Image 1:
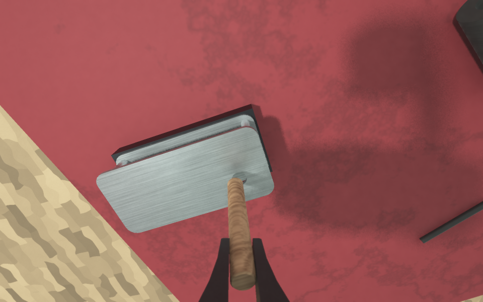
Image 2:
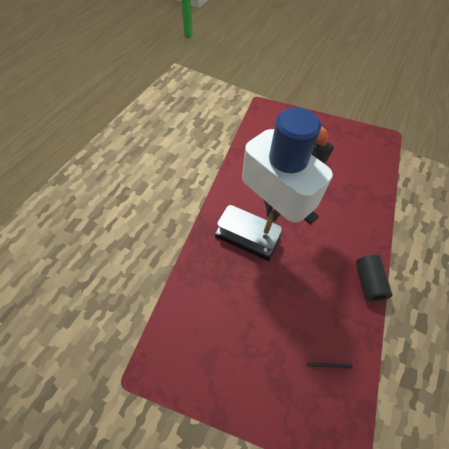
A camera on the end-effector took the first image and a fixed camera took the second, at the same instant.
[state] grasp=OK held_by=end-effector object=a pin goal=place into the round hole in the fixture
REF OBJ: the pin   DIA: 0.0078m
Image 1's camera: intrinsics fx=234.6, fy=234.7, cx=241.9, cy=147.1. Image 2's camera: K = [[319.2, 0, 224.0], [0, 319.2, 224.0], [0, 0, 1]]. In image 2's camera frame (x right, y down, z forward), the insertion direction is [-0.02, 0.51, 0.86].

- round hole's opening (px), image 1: x=239, y=178
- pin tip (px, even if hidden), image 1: x=235, y=183
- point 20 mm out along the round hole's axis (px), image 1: x=240, y=201
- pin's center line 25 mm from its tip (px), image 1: x=237, y=216
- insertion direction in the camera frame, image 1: [-0.03, -0.39, 0.92]
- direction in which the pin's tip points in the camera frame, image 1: [-0.07, -0.39, 0.92]
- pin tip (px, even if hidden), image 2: x=266, y=231
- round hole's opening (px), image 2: x=265, y=236
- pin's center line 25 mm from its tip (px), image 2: x=269, y=223
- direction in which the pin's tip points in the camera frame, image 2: [-0.06, 0.49, 0.87]
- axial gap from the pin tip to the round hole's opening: 8.8 mm
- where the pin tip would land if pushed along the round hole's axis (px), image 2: x=265, y=234
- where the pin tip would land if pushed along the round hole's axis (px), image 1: x=235, y=175

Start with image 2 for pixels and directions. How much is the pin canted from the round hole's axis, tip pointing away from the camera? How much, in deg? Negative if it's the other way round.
+1

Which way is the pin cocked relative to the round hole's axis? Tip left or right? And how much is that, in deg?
2° left

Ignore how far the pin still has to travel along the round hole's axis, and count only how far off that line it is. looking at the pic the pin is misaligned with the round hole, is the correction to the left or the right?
to the right

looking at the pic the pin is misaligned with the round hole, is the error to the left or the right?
to the left

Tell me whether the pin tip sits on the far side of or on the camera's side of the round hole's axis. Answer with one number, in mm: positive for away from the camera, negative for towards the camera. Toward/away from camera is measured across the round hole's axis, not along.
+3.2

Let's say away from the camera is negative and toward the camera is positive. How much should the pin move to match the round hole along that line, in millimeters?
+3.2 mm

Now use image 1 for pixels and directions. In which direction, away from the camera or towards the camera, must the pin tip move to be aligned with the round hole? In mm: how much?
2.4 mm away
